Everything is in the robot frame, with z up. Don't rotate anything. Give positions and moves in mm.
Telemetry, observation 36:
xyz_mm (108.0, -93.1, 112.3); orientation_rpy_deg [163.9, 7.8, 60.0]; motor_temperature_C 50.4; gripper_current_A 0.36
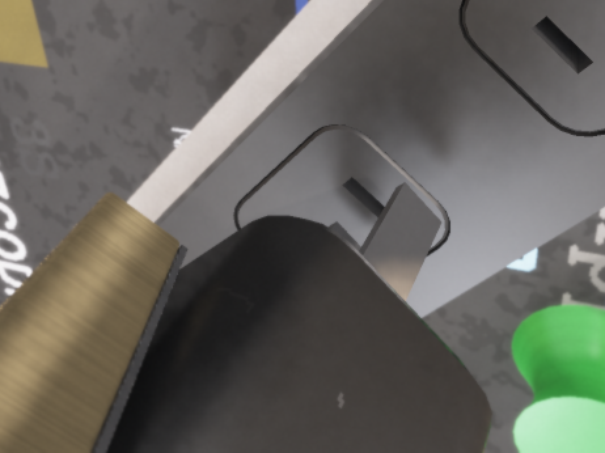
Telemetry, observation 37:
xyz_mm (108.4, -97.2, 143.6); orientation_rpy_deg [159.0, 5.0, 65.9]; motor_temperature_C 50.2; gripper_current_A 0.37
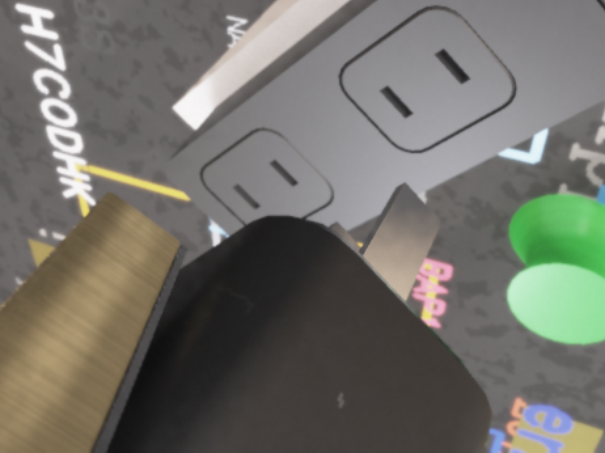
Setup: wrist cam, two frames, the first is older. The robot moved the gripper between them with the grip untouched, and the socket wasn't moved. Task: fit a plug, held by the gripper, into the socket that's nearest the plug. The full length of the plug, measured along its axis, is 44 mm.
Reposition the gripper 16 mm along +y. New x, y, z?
(108.4, -81.2, 143.6)

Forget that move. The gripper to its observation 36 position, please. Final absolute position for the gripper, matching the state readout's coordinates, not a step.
(108.0, -93.1, 112.3)

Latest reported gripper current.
0.37 A
